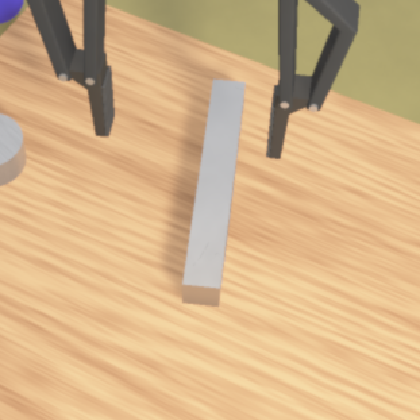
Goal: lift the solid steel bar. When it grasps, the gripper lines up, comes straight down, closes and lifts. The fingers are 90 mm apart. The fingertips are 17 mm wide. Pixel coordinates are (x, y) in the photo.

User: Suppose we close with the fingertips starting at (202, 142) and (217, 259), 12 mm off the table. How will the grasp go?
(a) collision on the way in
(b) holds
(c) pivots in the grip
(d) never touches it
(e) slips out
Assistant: a
